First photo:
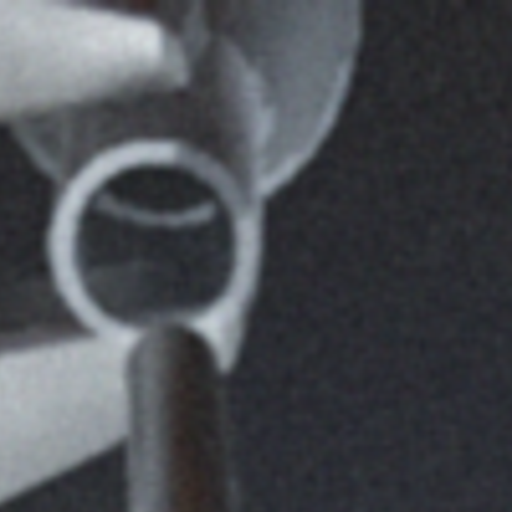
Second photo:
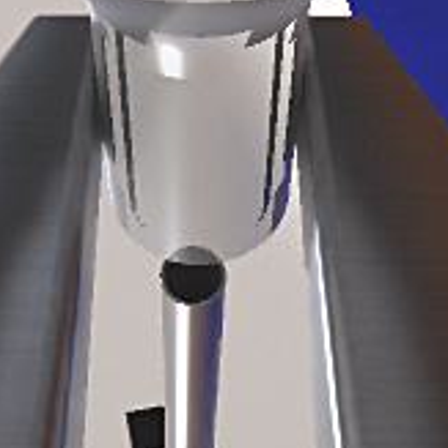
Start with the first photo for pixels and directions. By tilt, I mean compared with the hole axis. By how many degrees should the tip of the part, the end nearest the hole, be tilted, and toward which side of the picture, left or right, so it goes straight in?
3° to the right
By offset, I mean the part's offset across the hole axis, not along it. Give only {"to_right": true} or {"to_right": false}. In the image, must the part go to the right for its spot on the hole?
{"to_right": false}
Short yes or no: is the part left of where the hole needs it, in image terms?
No
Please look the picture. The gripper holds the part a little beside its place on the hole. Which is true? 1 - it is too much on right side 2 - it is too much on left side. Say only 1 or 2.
1
